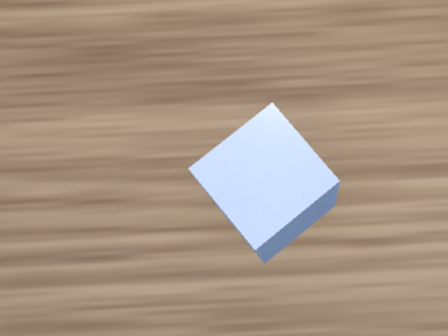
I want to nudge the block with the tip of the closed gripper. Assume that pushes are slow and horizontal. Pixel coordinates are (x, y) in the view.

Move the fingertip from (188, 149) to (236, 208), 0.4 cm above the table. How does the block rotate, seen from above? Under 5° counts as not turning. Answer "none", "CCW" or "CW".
CCW
